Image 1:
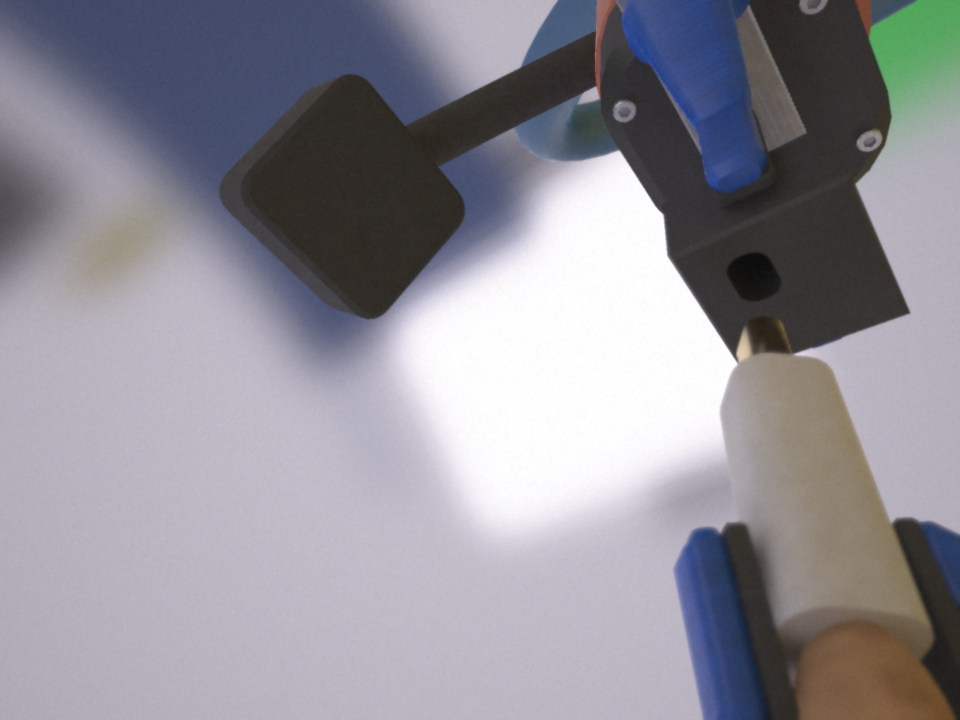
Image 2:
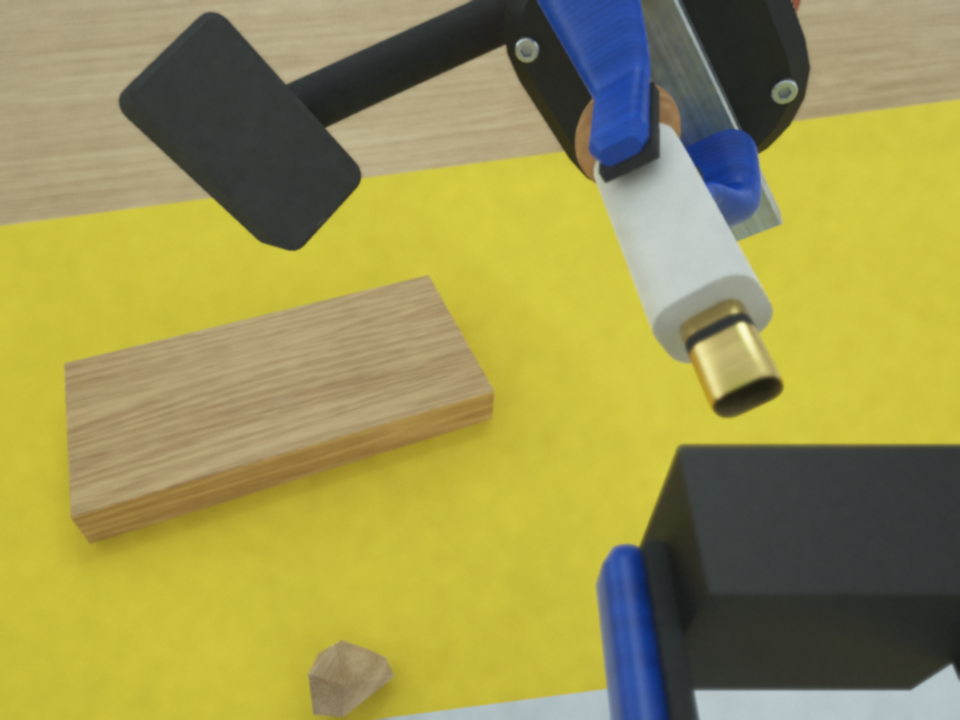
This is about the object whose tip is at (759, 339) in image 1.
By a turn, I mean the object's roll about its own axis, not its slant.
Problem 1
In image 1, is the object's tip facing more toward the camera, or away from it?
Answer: Away
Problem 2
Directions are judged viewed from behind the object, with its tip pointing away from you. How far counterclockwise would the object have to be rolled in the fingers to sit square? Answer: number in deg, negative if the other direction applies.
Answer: 2
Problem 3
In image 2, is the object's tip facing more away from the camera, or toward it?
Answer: Toward
